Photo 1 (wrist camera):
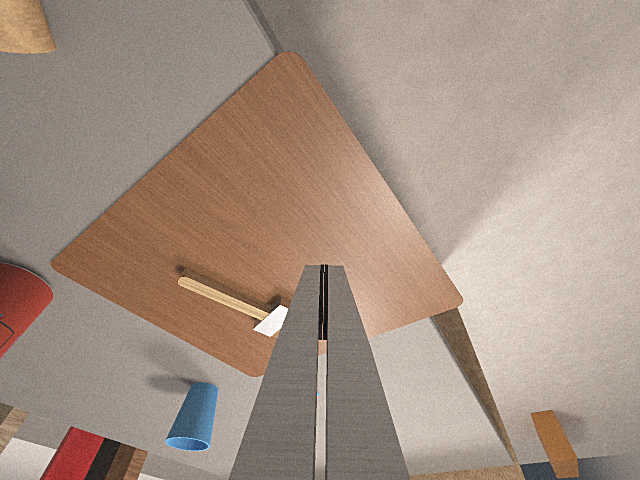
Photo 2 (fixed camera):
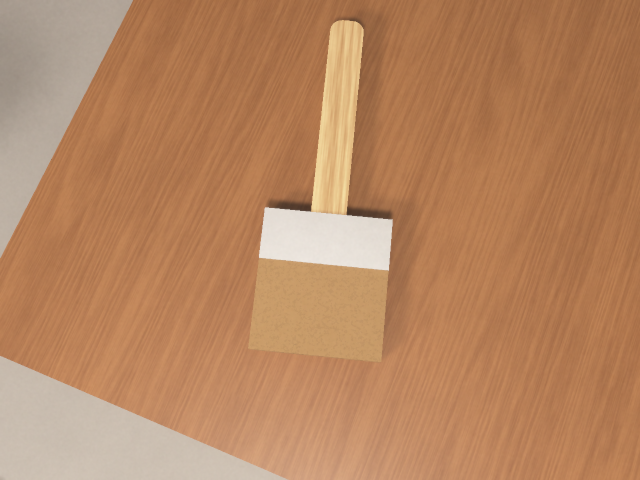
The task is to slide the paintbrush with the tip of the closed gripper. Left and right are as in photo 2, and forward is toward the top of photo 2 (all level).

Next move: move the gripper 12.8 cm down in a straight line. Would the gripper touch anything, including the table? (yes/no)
no
